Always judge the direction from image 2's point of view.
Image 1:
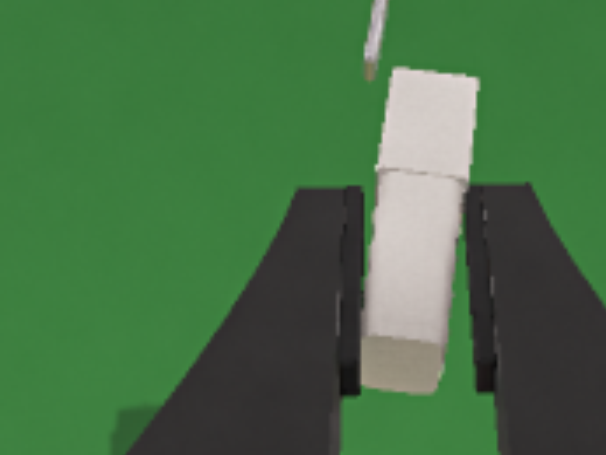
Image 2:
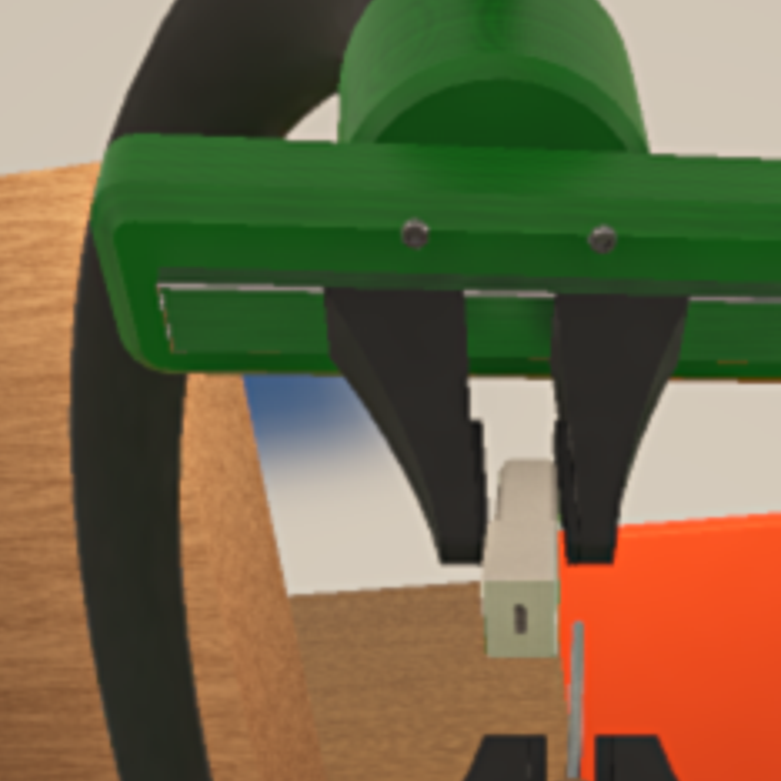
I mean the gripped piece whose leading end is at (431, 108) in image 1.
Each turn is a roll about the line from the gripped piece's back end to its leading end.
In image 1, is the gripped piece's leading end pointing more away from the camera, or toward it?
away
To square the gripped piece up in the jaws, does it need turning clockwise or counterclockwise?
clockwise
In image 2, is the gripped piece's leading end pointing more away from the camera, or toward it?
toward
